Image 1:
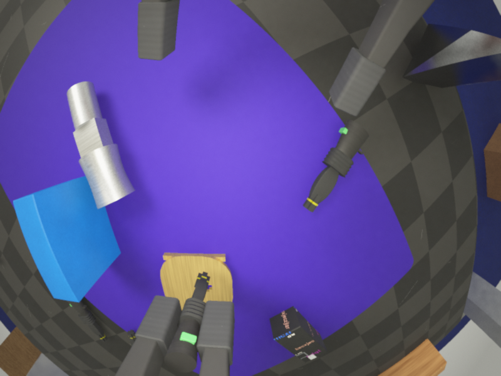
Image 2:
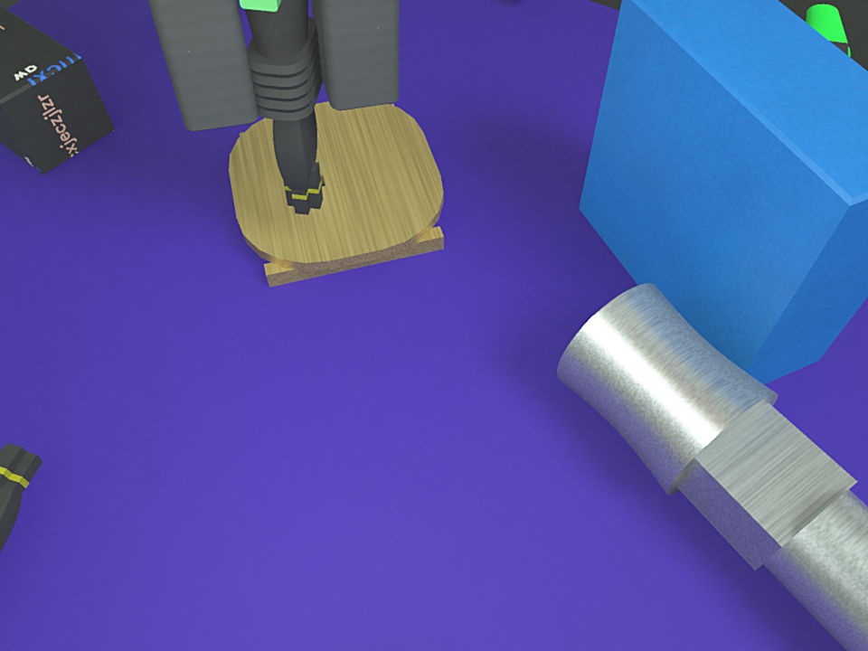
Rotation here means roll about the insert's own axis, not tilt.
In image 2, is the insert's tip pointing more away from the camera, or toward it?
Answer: away
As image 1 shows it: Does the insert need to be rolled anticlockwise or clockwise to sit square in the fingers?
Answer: anticlockwise
